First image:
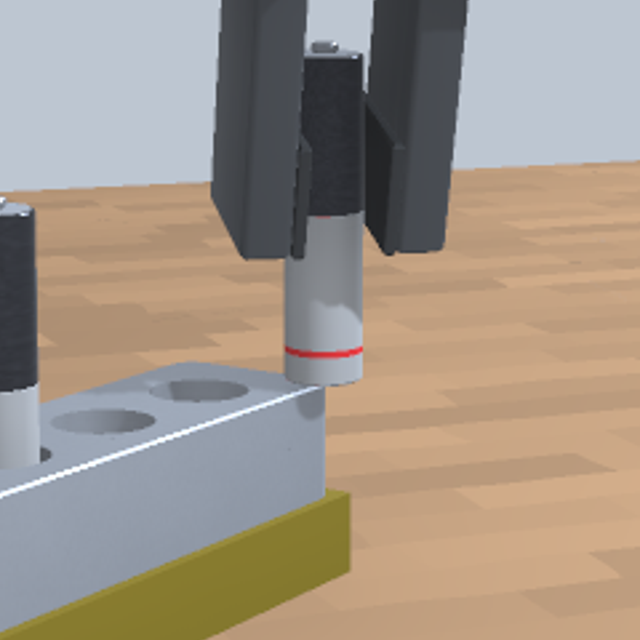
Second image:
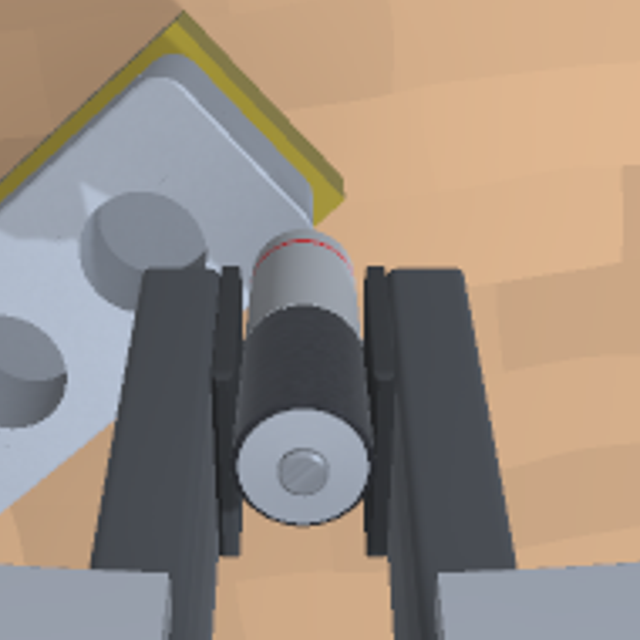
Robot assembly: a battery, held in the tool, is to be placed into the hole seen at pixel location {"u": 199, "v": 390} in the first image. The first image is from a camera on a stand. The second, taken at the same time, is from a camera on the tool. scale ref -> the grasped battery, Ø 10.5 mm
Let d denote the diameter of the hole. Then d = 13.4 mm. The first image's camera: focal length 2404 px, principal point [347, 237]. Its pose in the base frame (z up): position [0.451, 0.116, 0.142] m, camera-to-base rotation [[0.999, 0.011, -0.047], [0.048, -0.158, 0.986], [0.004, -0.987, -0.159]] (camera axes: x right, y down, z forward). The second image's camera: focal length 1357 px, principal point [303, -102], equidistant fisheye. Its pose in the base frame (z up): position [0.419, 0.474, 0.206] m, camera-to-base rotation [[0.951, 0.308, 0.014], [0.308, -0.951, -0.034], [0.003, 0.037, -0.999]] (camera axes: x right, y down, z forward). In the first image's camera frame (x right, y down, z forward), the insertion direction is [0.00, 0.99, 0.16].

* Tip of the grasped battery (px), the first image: [323, 378]
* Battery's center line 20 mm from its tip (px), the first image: [323, 232]
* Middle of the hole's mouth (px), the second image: [142, 253]
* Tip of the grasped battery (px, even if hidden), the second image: [303, 276]
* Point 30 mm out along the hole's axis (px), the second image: [102, 357]
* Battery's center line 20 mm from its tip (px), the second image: [303, 347]
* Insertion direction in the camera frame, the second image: [0.00, -0.04, 1.00]
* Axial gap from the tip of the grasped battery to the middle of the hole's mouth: 1.2 mm
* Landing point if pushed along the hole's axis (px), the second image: [303, 272]
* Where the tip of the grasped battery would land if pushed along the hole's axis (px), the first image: [323, 387]

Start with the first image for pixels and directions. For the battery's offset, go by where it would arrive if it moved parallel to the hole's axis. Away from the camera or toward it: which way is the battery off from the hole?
away

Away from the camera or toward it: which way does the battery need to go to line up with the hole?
toward

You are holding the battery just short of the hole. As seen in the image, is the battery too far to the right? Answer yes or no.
Yes

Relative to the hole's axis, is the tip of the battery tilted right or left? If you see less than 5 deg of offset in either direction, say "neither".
neither
